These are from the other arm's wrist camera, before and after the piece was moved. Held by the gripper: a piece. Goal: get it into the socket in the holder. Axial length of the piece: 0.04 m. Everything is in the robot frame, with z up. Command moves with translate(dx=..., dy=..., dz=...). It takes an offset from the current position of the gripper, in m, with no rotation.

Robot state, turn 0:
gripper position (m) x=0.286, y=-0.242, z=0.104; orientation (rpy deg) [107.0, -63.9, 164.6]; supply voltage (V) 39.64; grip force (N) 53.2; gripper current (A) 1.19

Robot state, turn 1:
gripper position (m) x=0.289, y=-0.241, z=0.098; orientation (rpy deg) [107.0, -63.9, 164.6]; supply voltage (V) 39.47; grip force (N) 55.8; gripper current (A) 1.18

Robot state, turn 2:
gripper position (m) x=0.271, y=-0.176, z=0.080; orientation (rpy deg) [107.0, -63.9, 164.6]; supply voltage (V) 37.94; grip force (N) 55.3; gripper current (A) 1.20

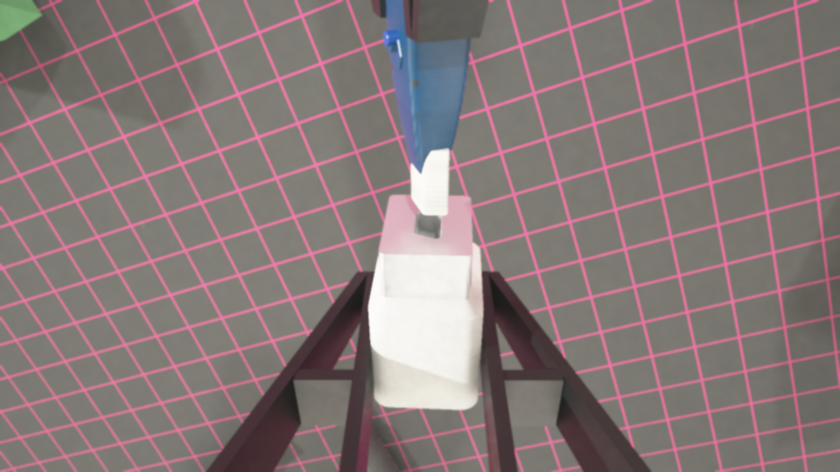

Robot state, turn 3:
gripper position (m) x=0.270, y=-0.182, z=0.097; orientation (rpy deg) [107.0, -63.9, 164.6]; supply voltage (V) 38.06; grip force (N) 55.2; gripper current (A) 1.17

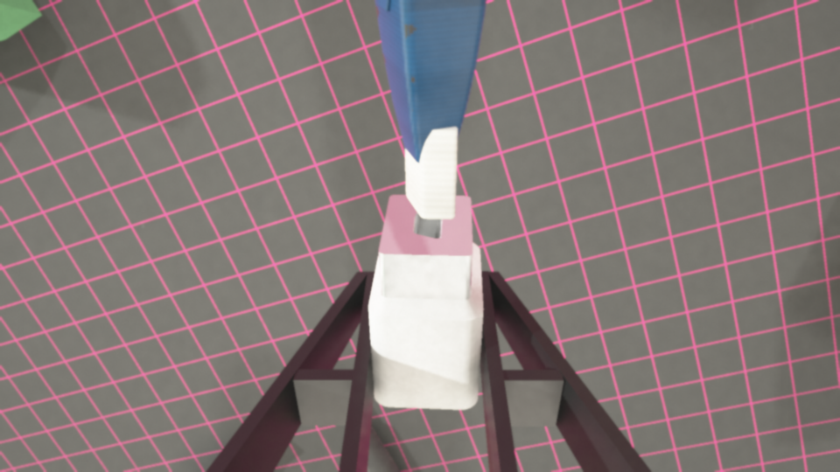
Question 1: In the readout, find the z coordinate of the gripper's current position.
0.097
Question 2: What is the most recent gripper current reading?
1.17 A
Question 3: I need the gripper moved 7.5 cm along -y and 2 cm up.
translate(dx=0.000, dy=-0.075, dz=0.020)
